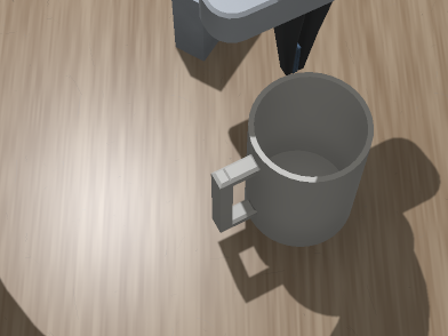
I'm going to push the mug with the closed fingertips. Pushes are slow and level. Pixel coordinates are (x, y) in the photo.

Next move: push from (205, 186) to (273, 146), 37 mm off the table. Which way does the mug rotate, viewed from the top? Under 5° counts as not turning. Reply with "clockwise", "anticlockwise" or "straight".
clockwise
